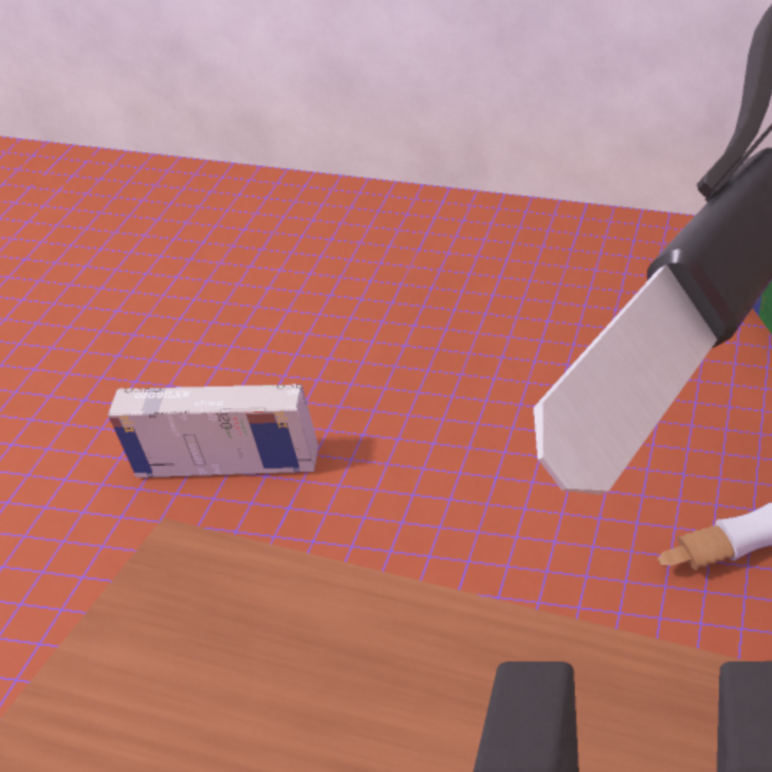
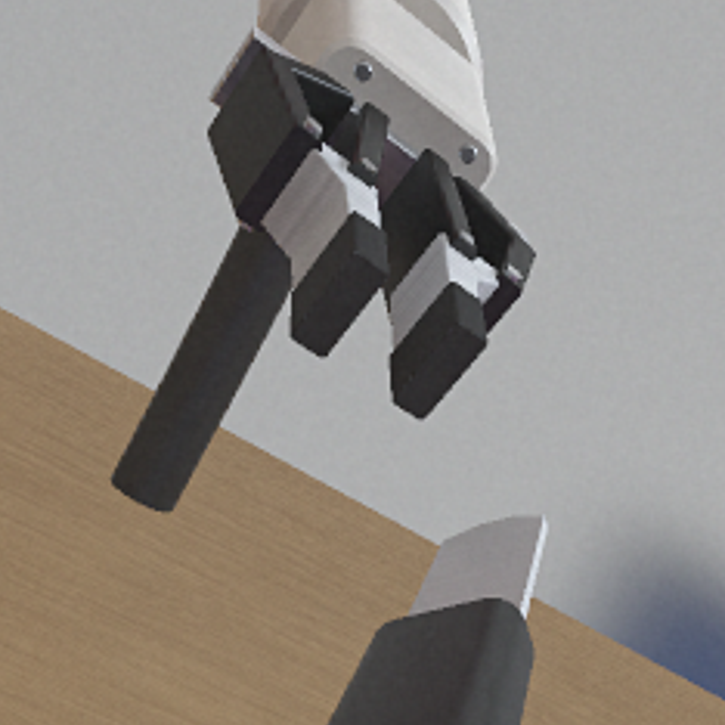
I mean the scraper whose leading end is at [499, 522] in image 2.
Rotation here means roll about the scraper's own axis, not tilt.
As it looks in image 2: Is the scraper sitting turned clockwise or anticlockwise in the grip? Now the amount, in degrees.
14° anticlockwise
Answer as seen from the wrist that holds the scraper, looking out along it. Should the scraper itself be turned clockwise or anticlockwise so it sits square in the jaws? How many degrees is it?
14° clockwise
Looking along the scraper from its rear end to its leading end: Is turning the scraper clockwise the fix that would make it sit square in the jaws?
Yes
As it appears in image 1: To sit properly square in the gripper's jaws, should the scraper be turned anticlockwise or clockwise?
Anticlockwise
